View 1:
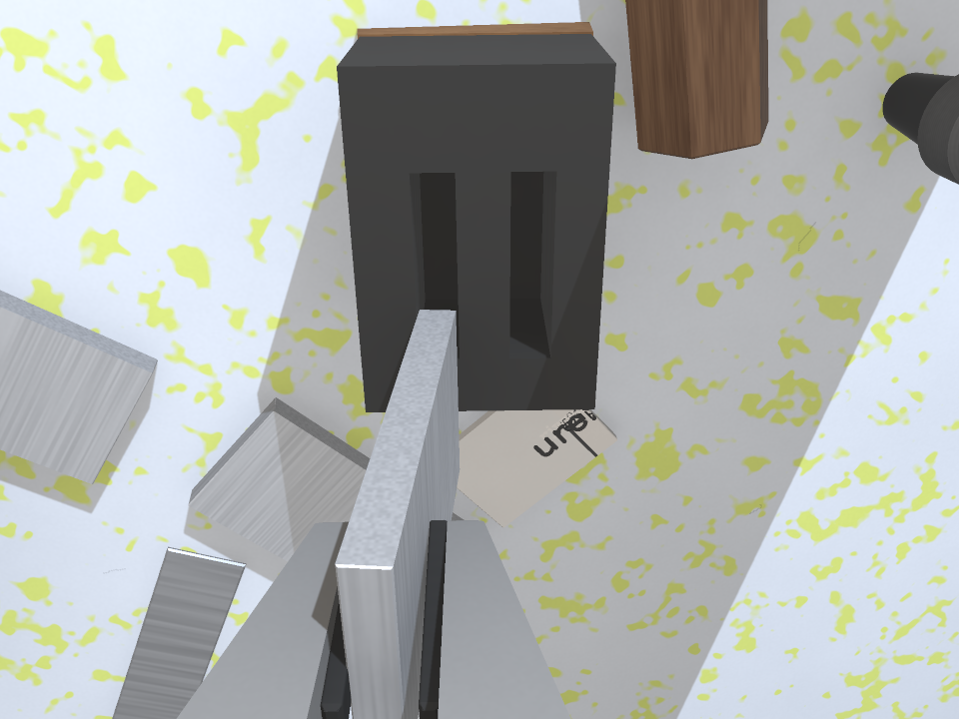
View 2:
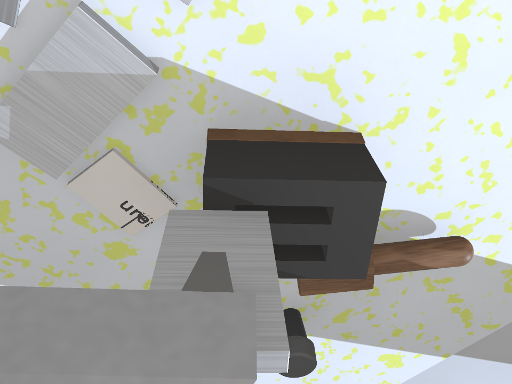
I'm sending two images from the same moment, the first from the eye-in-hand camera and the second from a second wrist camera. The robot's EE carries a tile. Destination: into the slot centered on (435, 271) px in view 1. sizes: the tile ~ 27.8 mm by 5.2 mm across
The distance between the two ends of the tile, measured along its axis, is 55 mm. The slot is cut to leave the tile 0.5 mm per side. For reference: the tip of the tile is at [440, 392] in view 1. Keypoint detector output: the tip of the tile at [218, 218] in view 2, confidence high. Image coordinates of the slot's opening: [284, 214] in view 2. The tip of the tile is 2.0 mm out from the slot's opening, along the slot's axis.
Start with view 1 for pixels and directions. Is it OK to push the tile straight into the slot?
Not yet. Swing the tile's tail end 5° to the right, pivoting on its tip. Shift the tile 2.1 mm to the left and 18.9 mm nearer to the camera. Then guide it straight in.
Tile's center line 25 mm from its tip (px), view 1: [417, 491]
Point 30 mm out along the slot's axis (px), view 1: [426, 372]
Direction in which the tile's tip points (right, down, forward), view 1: [0.08, -0.46, 0.88]
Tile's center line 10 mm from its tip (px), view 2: [218, 235]
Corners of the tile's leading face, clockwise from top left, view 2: [169, 209], [267, 210], [266, 226], [170, 225]
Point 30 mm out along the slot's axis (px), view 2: [295, 283]
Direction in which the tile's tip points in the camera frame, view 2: [-0.05, -0.42, 0.90]
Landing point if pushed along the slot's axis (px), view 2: [219, 214]
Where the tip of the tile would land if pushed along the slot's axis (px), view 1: [441, 386]
